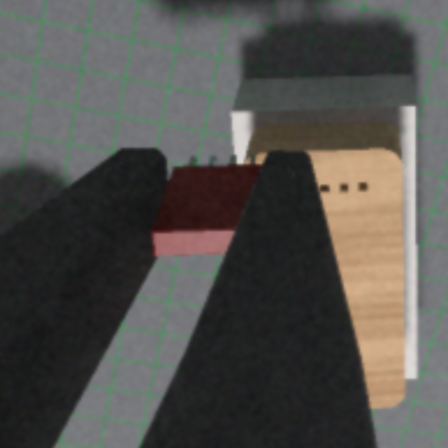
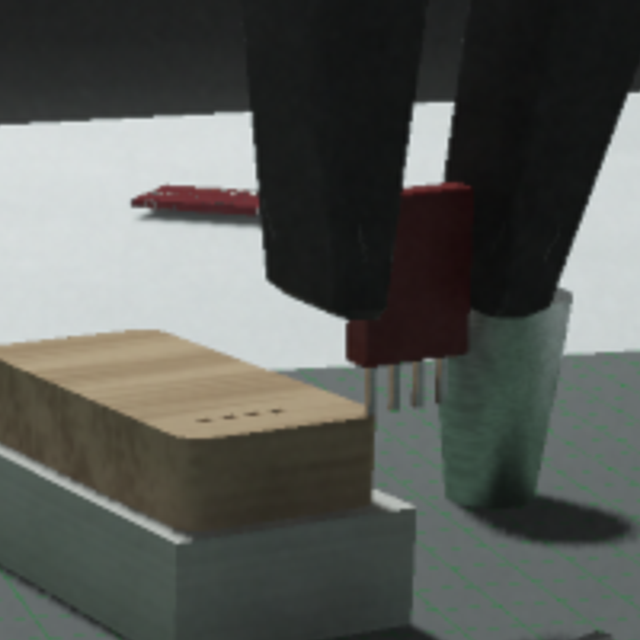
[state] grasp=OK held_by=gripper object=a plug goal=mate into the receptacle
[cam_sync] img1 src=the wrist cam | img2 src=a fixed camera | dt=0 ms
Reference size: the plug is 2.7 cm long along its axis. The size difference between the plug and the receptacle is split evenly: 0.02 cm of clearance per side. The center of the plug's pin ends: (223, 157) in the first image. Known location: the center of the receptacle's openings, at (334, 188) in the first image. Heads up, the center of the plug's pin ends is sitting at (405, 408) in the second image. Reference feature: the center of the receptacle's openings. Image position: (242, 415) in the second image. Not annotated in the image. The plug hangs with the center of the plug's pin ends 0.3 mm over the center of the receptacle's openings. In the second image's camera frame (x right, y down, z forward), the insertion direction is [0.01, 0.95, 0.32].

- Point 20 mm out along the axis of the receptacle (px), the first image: (330, 249)
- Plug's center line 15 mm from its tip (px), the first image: (213, 201)
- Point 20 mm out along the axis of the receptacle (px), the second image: (246, 255)
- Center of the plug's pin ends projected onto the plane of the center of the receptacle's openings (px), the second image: (405, 410)
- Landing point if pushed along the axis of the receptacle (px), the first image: (224, 157)

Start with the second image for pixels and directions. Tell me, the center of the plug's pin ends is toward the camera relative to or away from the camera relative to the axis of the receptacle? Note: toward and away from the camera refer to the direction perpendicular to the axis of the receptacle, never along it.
Away

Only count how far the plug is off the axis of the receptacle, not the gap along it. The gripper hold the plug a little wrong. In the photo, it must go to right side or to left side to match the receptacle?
Left side

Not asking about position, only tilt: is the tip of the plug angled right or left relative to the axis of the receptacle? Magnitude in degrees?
1° right
